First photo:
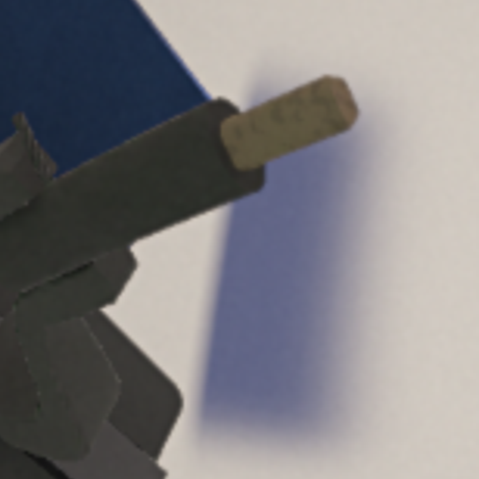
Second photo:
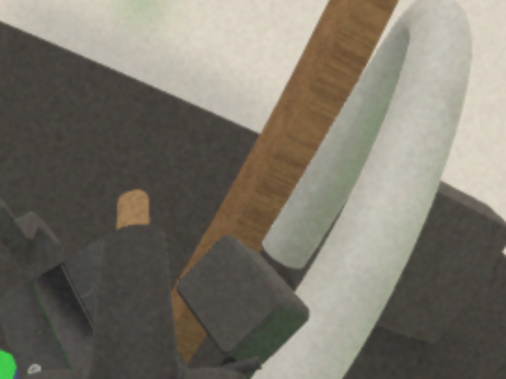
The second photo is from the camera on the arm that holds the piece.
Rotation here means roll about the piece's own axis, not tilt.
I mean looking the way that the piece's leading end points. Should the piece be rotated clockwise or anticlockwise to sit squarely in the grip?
Clockwise
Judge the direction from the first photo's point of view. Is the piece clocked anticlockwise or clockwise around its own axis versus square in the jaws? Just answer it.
Clockwise
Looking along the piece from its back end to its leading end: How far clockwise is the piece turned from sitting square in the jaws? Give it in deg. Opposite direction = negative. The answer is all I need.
-17
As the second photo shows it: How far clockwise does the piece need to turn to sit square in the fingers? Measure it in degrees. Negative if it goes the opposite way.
+17
